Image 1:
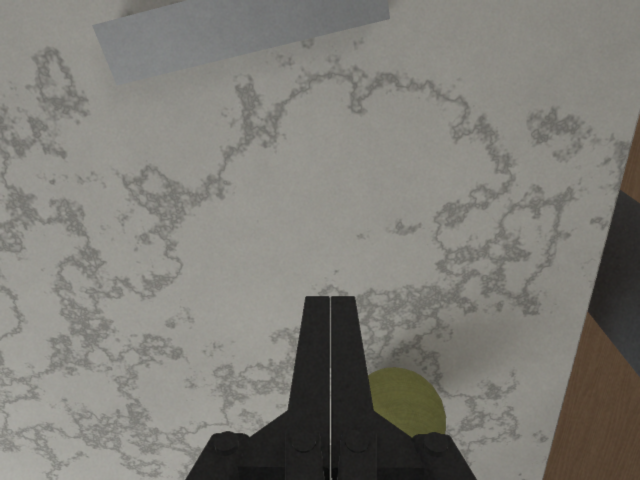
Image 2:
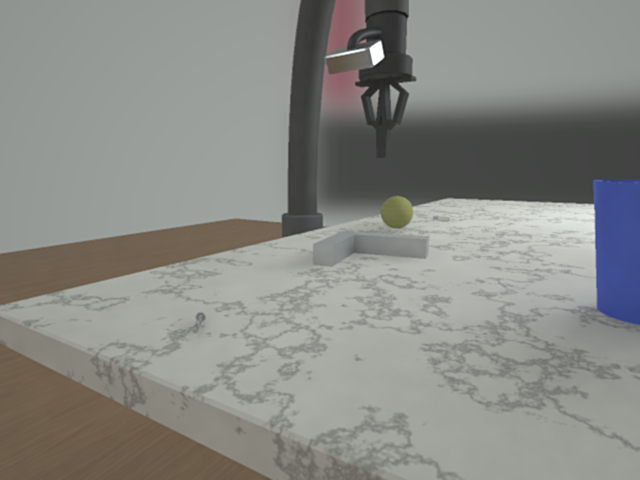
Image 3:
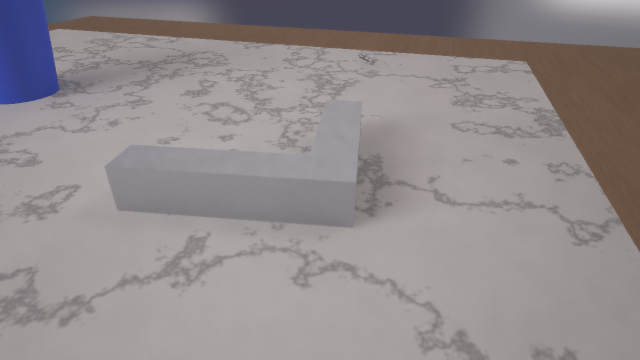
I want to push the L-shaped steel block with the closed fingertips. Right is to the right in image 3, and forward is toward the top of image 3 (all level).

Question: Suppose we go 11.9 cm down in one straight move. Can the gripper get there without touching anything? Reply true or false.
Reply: true
